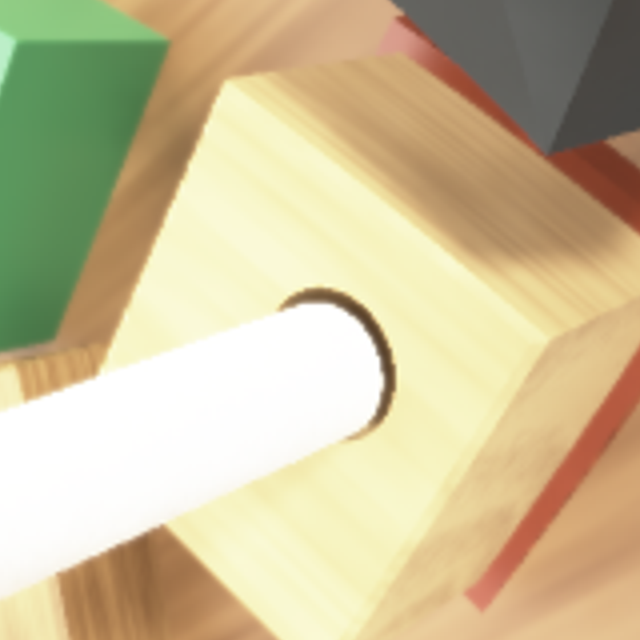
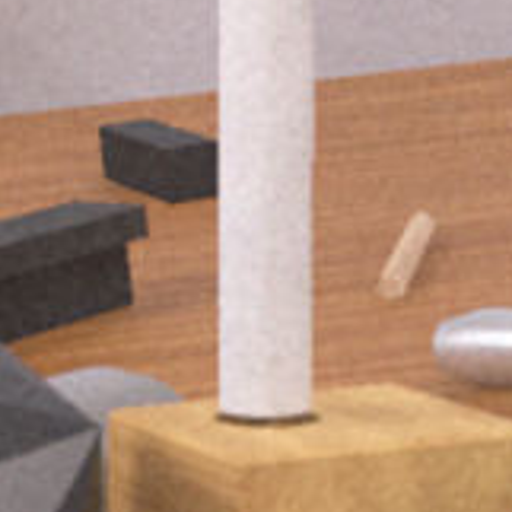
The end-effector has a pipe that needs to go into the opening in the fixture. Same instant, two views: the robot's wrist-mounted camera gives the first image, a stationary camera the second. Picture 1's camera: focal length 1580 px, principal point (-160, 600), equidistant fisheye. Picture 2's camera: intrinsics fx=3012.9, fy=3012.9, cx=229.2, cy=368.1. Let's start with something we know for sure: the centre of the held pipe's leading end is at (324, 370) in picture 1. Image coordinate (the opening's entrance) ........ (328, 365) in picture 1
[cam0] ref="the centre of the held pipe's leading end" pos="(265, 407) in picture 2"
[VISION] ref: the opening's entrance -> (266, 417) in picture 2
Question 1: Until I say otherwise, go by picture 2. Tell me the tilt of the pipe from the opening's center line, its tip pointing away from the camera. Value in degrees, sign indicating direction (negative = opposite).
0
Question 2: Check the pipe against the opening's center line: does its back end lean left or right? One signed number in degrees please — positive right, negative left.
0
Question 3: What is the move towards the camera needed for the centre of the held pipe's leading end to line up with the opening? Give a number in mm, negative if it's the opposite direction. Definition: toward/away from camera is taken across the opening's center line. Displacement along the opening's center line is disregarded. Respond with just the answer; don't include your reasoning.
0.3
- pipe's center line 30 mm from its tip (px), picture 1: (64, 478)
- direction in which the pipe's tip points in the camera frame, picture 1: [0.77, -0.33, 0.54]
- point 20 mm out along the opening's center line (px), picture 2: (267, 249)
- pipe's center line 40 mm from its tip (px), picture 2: (266, 67)
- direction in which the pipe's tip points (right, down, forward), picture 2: [0.00, 0.98, 0.17]
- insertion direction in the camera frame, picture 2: [0.00, 0.98, 0.17]
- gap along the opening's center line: 1.2 mm
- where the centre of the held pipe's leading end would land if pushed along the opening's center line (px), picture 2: (265, 417)
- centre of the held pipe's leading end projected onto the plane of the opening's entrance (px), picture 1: (332, 367)
